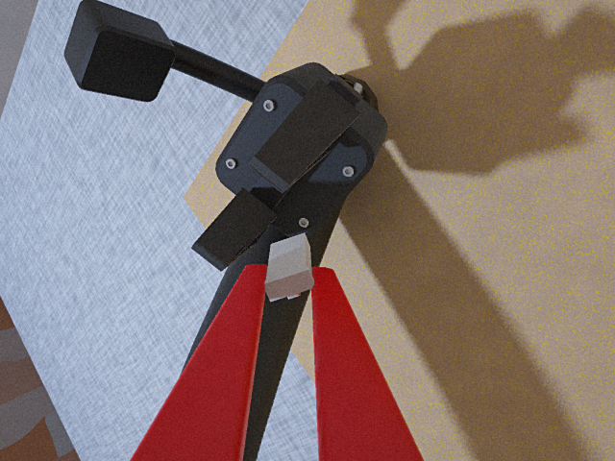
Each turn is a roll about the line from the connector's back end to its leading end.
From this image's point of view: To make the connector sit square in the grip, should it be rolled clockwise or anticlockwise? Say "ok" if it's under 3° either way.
clockwise

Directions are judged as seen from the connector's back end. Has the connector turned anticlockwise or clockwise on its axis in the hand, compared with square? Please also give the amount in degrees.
anticlockwise, 23°

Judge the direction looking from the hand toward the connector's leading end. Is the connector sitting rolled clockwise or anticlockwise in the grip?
anticlockwise

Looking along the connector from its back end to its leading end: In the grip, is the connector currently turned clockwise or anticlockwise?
anticlockwise
